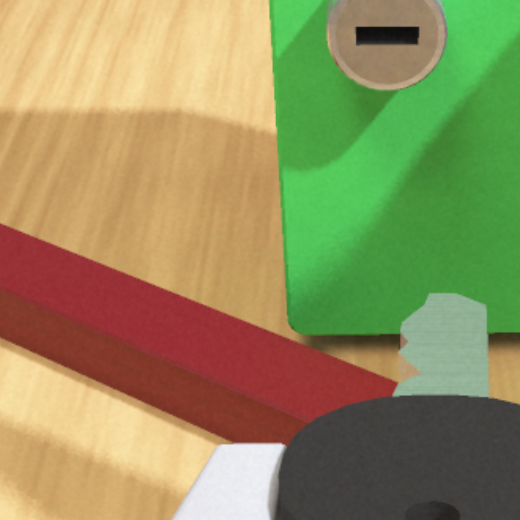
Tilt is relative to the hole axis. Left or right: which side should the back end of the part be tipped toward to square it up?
Right
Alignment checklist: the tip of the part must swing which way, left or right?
left
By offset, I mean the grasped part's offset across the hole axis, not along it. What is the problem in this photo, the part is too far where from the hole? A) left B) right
B
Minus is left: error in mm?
4 mm
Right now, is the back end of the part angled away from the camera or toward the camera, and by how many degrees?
Toward the camera, 10 degrees
